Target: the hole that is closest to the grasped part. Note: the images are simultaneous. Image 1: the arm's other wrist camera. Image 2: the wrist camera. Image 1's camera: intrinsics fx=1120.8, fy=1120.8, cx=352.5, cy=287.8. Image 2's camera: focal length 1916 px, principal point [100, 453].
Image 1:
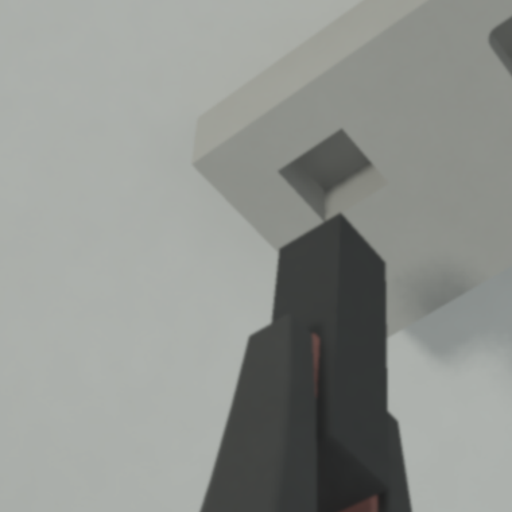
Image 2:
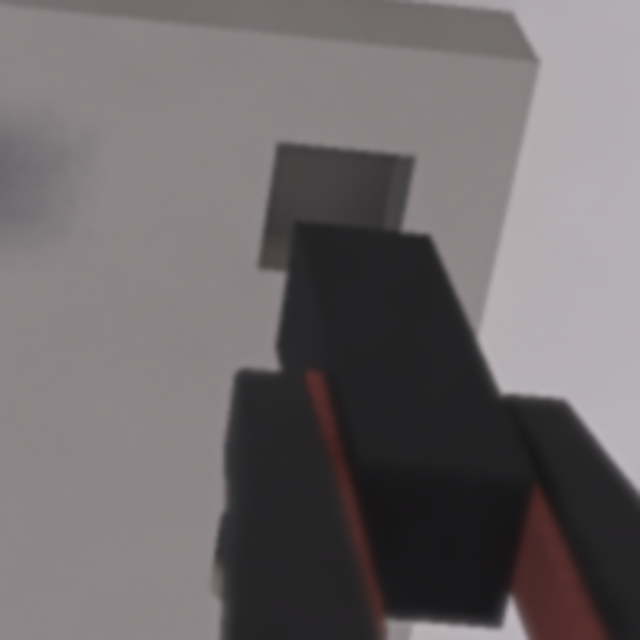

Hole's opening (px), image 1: [333, 177]
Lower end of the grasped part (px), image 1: [332, 255]
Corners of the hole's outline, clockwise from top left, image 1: [277, 171], [341, 127], [389, 183], [325, 223]
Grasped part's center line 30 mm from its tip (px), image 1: [323, 455]
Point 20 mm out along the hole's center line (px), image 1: [339, 275]
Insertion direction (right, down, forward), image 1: [-0.05, -0.61, 0.79]
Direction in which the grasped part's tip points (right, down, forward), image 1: [0.01, -0.63, 0.77]
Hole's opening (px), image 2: [335, 213]
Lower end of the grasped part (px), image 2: [351, 290]
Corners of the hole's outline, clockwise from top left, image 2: [277, 141], [416, 156], [391, 283], [256, 269]
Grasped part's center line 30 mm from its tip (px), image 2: [422, 515]
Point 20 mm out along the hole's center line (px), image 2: [362, 341]
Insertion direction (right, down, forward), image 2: [0.02, -0.50, 0.86]
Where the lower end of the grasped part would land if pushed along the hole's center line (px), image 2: [331, 199]
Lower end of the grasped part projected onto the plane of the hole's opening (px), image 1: [328, 183]

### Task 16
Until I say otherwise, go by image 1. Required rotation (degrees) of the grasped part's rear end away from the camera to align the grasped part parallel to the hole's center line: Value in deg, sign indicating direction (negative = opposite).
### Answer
-1

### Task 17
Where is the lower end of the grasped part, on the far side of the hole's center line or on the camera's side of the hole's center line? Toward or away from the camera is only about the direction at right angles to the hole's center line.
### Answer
Far side

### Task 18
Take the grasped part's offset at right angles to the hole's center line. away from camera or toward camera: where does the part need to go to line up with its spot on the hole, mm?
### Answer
toward camera, 0.9 mm

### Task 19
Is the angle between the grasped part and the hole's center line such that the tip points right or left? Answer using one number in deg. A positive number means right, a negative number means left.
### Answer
+3

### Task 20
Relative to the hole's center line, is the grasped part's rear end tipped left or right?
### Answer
Left

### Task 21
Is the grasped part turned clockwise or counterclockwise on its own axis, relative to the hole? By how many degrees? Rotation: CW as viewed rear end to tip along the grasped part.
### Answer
0°
